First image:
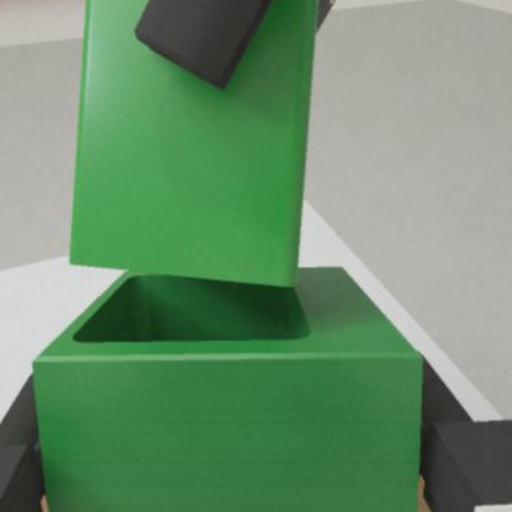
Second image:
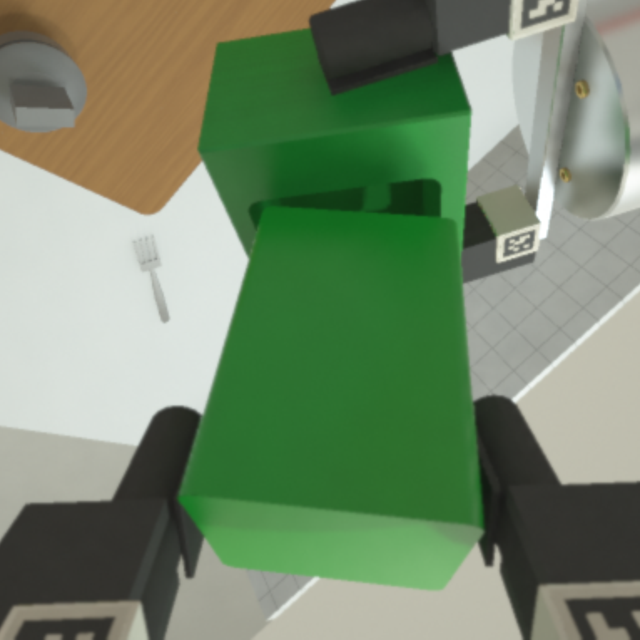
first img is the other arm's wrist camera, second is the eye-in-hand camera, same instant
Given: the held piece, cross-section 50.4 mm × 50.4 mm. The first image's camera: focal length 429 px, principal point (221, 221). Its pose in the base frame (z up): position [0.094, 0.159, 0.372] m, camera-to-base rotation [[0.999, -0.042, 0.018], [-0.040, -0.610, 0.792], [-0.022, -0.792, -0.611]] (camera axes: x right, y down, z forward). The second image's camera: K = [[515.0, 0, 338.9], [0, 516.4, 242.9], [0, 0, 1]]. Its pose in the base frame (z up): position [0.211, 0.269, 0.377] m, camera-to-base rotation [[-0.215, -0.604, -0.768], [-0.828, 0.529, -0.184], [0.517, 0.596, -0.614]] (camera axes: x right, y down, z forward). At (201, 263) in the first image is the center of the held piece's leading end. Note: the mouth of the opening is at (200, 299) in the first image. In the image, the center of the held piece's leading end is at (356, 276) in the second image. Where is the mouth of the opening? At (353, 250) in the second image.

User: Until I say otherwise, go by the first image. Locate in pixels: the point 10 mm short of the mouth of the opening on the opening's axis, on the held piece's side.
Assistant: (198, 263)
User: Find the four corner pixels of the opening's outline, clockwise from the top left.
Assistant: (130, 275), (288, 271), (314, 339), (65, 343)
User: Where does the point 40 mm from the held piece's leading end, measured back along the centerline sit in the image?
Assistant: (212, 111)
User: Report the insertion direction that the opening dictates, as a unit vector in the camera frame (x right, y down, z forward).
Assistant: [0.04, 0.99, 0.15]
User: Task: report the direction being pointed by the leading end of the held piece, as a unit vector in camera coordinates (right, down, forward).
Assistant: [-0.07, 1.00, 0.02]
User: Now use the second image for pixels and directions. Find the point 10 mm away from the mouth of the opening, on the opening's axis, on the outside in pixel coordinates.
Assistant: (355, 277)
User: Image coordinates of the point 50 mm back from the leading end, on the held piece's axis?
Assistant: (339, 449)
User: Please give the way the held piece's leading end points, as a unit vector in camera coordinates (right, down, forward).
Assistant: [0.10, -0.72, 0.69]
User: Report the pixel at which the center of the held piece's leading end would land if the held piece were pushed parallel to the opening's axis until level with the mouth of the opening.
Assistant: (354, 248)
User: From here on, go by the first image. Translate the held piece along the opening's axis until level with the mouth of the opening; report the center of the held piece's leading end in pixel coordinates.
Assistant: (203, 300)
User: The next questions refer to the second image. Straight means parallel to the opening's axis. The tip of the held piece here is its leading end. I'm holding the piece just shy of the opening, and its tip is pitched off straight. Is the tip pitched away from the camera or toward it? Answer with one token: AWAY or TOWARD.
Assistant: AWAY
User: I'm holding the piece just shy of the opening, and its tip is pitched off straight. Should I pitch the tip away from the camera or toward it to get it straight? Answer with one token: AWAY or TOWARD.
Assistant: TOWARD
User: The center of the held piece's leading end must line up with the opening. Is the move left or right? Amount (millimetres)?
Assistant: left, 0.4 mm
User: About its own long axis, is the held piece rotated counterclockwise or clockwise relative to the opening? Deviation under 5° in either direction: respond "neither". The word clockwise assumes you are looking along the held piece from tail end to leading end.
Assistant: clockwise
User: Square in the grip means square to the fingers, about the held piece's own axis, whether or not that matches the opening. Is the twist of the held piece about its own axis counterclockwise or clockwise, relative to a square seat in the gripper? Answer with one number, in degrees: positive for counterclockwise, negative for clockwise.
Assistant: 0
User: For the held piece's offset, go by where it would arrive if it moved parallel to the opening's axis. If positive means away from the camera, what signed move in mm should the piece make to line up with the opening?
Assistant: +0.9 mm
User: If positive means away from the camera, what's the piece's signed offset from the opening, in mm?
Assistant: -0.9 mm
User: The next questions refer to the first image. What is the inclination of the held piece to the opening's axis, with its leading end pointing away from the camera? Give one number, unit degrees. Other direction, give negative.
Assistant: -7
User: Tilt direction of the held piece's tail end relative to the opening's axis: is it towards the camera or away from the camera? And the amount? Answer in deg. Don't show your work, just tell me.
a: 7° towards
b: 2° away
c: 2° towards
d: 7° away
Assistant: d
